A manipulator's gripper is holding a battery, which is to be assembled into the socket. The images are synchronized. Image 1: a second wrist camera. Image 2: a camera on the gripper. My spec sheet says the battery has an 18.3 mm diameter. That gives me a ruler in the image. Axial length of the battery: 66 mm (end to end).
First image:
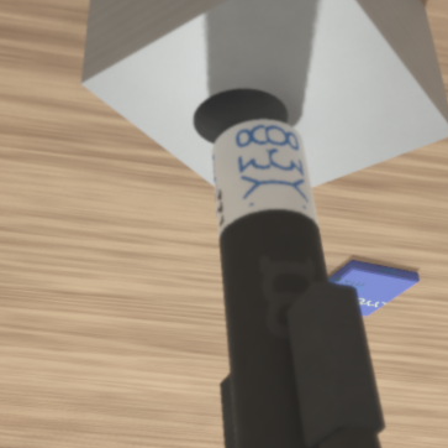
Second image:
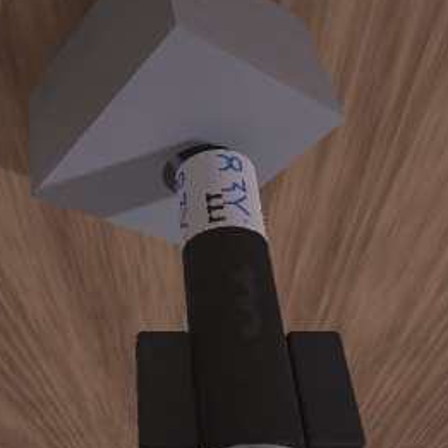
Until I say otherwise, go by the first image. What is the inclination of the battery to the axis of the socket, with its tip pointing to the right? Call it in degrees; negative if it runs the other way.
-3

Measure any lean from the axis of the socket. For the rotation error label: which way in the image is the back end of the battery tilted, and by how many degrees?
Right, 3°

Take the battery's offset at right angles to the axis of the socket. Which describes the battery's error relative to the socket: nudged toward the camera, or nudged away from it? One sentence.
It's nudged away from the camera.

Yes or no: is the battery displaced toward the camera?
No

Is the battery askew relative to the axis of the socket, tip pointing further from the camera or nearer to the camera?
Further

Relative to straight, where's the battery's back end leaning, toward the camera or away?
It's leaning toward the camera.
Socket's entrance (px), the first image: [240, 119]
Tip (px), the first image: [257, 149]
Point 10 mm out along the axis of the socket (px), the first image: [242, 160]
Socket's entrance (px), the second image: [200, 171]
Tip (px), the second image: [214, 175]
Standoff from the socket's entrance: 5 mm
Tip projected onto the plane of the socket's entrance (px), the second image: [210, 159]
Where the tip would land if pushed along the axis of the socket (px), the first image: [255, 129]

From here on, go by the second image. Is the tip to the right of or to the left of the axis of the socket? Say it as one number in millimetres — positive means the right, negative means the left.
+3

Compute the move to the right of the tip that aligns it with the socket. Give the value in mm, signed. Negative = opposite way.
-3
